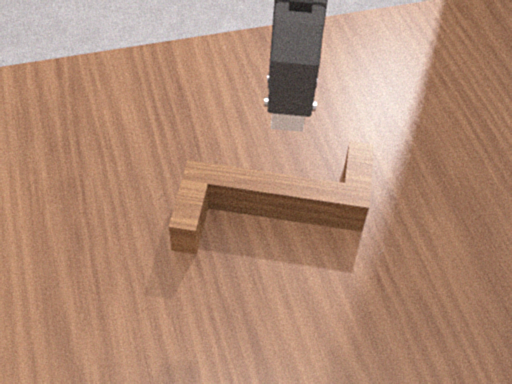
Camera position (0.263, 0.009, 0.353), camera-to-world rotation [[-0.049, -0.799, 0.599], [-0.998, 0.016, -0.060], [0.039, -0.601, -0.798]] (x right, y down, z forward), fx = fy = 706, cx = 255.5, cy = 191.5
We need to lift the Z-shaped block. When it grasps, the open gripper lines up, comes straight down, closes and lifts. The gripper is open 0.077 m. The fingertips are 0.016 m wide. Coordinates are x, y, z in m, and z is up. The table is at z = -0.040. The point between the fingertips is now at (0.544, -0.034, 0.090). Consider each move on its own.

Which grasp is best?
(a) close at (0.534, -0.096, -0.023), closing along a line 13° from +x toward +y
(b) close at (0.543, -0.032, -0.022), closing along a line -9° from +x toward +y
(b)
